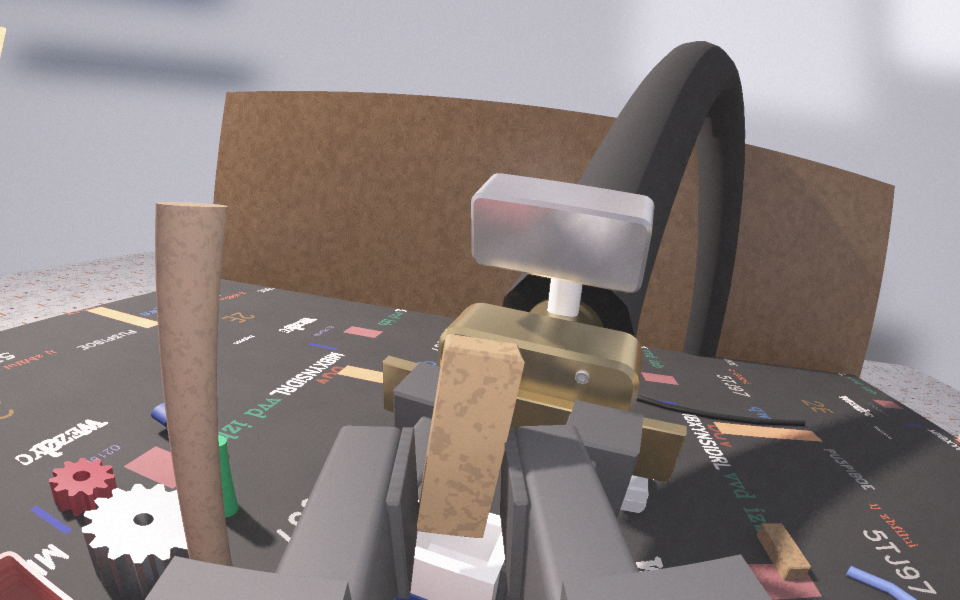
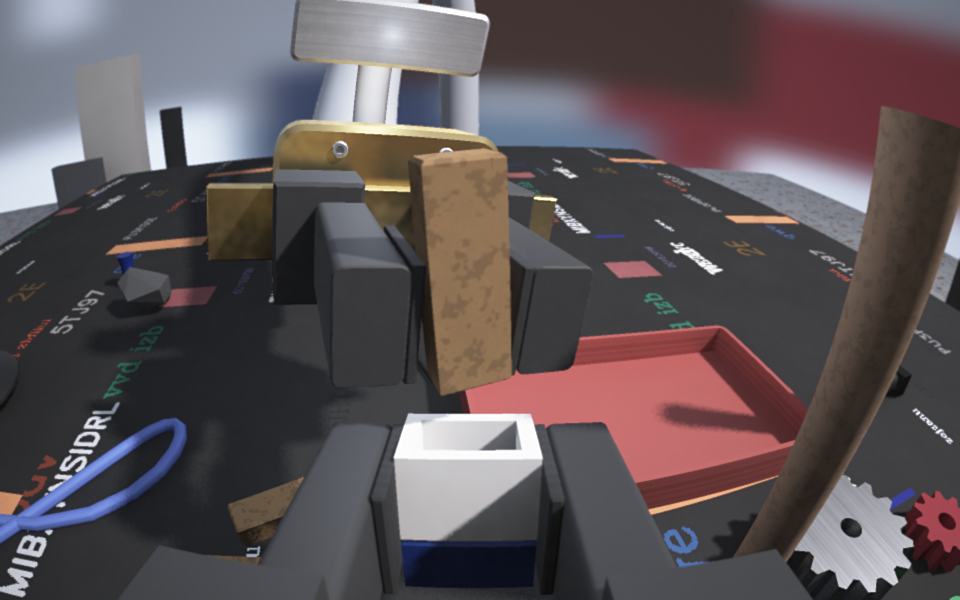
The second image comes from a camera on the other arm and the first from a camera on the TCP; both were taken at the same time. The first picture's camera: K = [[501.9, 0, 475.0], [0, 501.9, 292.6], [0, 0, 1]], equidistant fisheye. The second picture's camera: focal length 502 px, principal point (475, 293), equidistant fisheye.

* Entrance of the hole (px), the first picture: (456, 535)
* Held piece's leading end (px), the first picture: (449, 525)
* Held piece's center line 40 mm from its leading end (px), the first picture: (481, 363)
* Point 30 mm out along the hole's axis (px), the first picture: (459, 449)
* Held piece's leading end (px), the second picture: (469, 378)
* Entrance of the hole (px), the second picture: (468, 434)
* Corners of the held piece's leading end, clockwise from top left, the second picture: (432, 377), (492, 362), (506, 379), (443, 395)
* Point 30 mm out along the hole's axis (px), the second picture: (468, 282)
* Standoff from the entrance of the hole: 10.1 mm
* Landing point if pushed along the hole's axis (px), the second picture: (469, 424)
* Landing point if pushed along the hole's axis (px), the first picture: (448, 550)
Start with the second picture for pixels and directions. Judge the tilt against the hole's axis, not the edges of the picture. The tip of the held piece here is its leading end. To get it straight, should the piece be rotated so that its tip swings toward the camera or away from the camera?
Toward the camera
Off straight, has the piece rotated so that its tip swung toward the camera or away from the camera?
Away from the camera
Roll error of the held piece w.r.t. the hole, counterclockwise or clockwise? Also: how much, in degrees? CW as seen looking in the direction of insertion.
Counterclockwise, 21.6°
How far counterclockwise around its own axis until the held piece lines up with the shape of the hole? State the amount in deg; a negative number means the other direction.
-21.6
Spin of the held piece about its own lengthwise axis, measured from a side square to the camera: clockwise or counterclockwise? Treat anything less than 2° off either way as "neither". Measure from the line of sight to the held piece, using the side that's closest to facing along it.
Counterclockwise
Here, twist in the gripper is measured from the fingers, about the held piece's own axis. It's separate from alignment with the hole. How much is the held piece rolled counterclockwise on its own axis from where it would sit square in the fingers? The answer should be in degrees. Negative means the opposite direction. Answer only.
+1.5
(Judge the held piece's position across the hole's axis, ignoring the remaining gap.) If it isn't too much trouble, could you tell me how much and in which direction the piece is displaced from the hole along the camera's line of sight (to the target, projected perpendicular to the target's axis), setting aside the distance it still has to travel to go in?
4.8 mm away from the camera
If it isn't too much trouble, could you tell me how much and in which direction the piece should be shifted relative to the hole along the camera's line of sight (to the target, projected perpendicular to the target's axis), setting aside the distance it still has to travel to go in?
4.8 mm toward the camera
